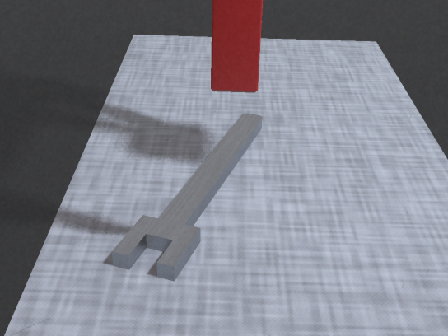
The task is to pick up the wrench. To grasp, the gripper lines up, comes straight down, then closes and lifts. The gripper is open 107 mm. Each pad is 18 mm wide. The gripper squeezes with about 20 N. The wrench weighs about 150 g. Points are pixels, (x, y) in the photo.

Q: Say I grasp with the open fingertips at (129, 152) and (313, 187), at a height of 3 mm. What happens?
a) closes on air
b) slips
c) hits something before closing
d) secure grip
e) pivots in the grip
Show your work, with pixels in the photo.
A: Way in: clear.
The fingers overlap it by 5 mm from their tips.
Width at the pads: 13 mm
Once gripped, the pads press on it head-on.
Weight: about 150 g
Center of mass: (203, 185), 20 mm horizontally from the middle of where it's gripped
The pads can hold that.
Answer: d
